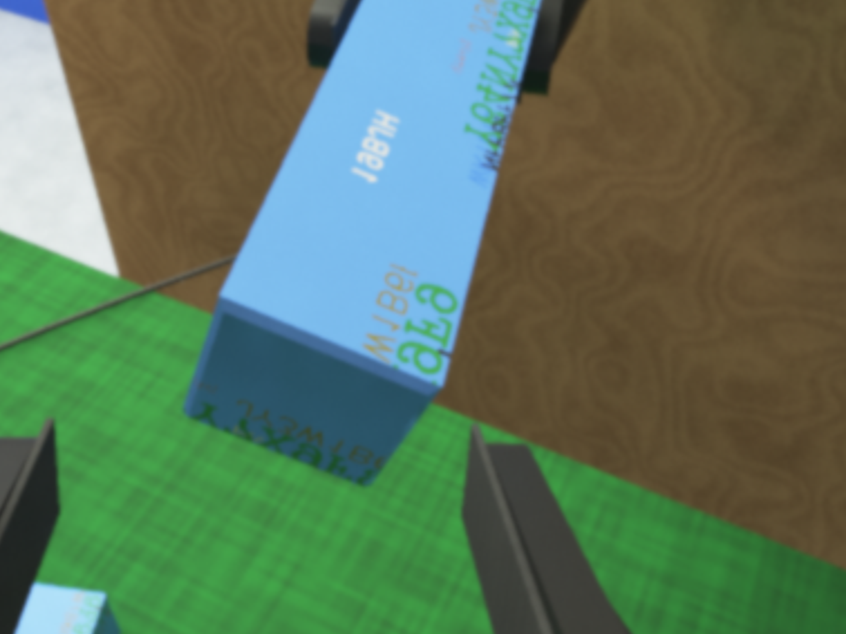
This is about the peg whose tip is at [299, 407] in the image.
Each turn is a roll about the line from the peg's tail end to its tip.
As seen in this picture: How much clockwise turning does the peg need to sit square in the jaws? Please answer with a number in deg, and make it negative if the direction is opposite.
-19
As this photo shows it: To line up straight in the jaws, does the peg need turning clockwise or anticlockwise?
anticlockwise
